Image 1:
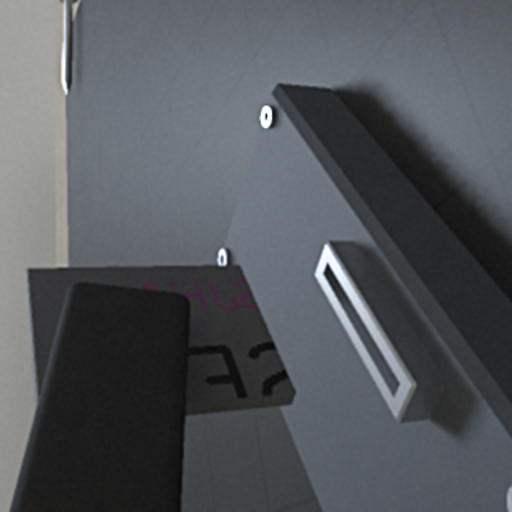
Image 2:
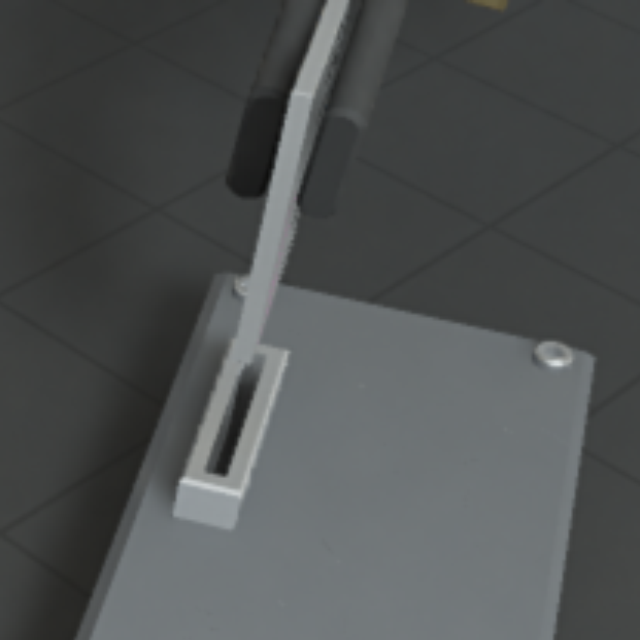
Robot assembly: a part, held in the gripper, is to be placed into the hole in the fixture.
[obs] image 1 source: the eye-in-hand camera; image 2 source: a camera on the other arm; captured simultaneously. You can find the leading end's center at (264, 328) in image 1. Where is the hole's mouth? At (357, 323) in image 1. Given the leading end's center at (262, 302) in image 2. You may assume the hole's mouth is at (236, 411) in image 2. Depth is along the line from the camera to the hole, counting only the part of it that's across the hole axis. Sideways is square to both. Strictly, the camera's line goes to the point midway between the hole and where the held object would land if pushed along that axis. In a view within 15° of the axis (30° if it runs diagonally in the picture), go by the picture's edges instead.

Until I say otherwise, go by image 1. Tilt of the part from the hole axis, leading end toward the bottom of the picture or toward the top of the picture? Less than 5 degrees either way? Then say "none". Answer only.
none

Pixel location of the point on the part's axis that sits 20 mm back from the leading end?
(125, 335)

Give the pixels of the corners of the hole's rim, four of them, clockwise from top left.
(327, 260), (400, 383), (393, 398), (322, 273)

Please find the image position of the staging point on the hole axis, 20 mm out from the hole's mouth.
(234, 330)

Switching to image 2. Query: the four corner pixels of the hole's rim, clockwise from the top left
(246, 350), (268, 355), (226, 477), (203, 472)

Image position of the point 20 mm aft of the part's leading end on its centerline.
(299, 142)

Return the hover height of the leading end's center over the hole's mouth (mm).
15.4 mm

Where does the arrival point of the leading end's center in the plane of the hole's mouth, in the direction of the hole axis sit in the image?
(236, 412)

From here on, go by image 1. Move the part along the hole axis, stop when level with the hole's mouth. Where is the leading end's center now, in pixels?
(357, 322)
